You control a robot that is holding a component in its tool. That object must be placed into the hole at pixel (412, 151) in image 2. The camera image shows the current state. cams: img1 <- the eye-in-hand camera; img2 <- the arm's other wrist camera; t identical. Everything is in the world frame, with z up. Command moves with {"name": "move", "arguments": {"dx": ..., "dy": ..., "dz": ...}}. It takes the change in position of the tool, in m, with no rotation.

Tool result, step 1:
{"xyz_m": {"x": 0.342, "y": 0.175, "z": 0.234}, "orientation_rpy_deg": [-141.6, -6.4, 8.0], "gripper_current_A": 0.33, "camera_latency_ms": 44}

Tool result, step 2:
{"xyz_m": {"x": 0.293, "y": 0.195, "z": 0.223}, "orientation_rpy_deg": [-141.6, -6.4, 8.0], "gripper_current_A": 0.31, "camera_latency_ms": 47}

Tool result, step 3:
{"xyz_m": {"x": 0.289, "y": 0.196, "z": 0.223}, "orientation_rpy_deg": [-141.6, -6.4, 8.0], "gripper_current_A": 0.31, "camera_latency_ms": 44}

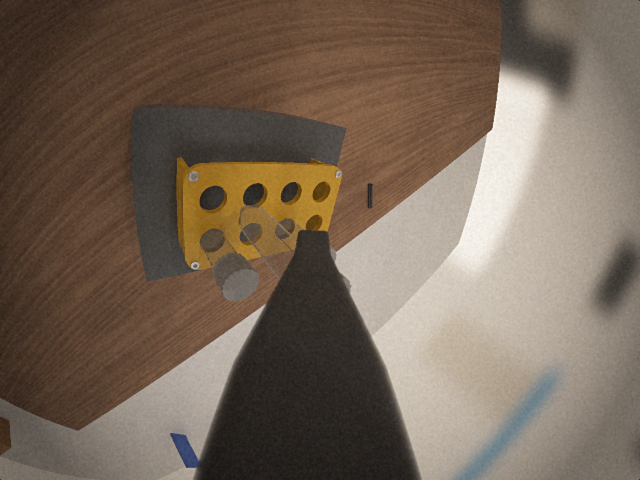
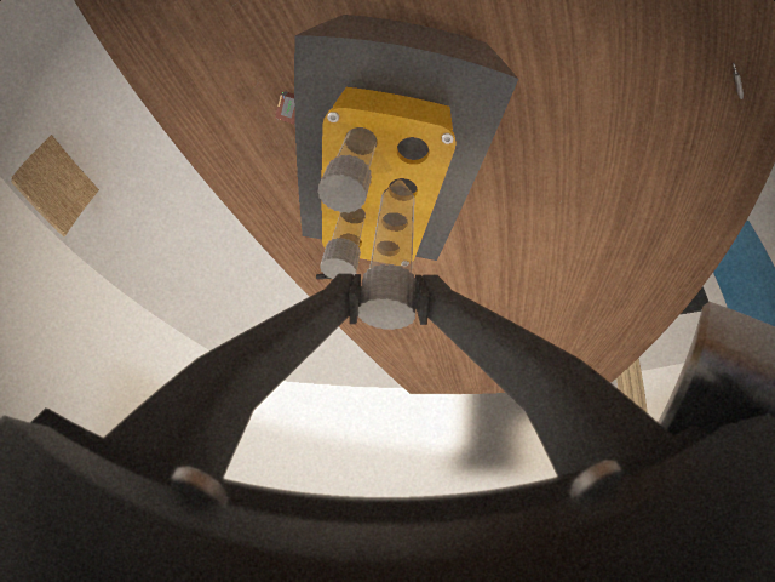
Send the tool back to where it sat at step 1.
{"name": "move", "arguments": {"dx": 0.053, "dy": -0.021, "dz": 0.011}}
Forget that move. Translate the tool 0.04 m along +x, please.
{"name": "move", "arguments": {"dx": 0.040, "dy": 0.000, "dz": 0.000}}
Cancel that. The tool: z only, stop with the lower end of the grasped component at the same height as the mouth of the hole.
{"name": "move", "arguments": {"dx": 0.000, "dy": 0.000, "dz": -0.009}}
